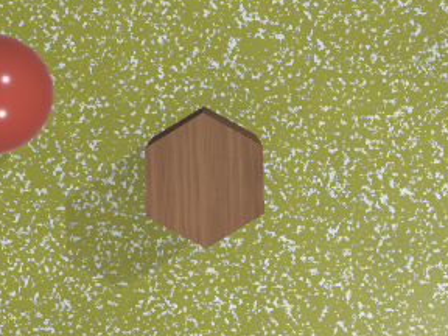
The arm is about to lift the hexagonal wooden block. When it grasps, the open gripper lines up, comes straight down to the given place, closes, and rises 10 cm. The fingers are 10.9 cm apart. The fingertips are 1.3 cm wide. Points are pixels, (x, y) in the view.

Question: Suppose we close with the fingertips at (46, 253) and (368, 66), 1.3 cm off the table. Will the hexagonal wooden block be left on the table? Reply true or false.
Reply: false
